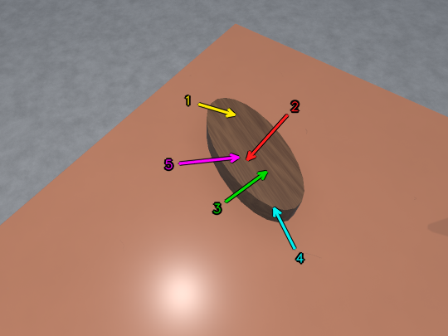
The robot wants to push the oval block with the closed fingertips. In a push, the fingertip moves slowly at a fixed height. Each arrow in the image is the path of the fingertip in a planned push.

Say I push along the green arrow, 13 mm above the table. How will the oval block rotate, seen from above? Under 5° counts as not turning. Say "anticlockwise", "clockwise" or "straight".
anticlockwise
